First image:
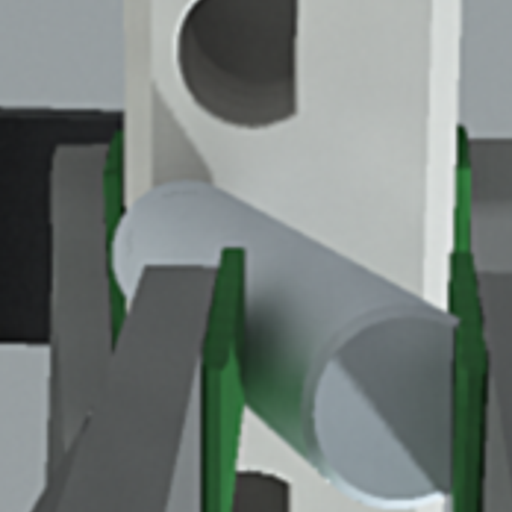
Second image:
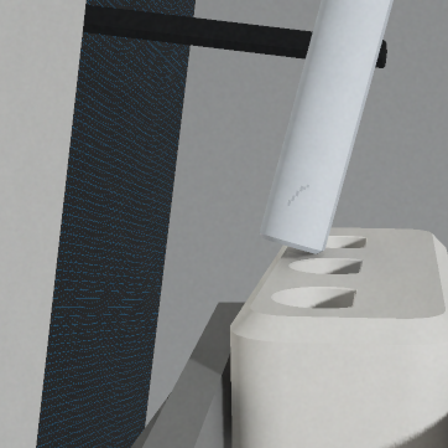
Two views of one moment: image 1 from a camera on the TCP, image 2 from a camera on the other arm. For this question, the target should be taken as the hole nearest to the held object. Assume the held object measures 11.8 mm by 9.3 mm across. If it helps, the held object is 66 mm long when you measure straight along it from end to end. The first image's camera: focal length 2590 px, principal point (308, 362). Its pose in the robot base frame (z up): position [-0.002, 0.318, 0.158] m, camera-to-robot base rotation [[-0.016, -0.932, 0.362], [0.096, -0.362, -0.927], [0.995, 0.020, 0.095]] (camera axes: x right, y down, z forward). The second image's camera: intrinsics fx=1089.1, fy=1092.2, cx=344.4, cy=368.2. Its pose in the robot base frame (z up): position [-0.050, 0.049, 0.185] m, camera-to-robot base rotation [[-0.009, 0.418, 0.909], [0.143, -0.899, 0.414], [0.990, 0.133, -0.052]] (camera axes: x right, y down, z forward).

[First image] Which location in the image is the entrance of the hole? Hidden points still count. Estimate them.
(250, 302)
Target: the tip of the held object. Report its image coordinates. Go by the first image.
(183, 252)
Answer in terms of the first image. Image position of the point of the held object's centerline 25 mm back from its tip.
(249, 299)
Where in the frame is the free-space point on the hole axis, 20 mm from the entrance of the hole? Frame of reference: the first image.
(238, 384)
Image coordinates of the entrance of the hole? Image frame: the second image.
(334, 265)
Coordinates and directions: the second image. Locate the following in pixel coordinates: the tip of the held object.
(298, 248)
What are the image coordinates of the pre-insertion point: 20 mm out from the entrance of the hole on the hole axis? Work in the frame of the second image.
(335, 114)
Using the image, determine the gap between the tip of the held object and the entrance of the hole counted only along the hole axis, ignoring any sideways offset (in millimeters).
1.5
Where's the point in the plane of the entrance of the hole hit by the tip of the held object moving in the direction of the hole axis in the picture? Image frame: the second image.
(298, 259)
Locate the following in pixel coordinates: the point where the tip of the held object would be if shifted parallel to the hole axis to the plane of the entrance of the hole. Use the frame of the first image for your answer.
(185, 246)
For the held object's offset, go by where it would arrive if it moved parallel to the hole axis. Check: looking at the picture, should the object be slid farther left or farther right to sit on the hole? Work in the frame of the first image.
Farther right
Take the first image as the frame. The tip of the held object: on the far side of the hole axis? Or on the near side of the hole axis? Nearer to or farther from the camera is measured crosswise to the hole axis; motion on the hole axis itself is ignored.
near side
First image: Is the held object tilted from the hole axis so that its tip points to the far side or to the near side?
far side
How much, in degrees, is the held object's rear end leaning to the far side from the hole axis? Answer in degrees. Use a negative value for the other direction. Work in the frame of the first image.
-11
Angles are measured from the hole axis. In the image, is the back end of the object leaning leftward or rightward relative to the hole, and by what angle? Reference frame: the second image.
Rightward, 15°
